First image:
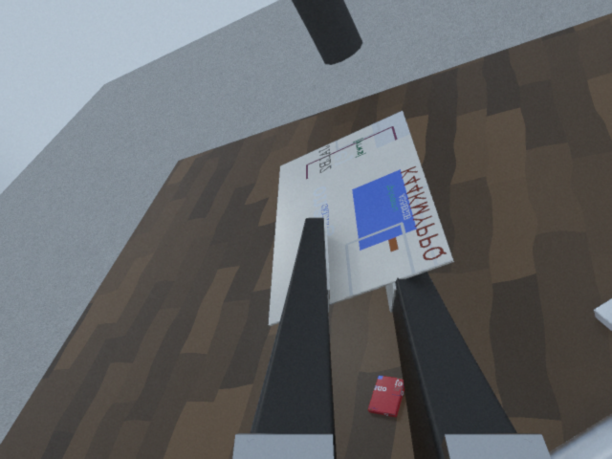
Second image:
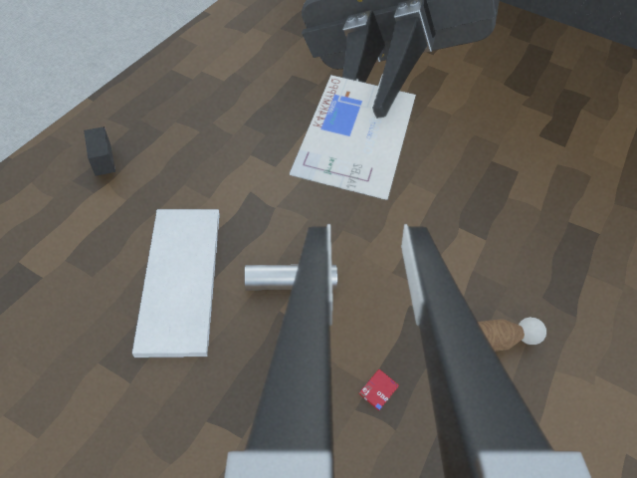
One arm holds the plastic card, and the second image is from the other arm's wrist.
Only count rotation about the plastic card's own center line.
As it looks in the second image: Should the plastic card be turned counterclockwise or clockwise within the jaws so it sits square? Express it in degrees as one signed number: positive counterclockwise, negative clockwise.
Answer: 27.5

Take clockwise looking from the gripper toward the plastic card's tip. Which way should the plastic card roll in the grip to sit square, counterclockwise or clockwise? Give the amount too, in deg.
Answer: Clockwise, 27.5°

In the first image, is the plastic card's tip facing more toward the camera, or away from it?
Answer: Away
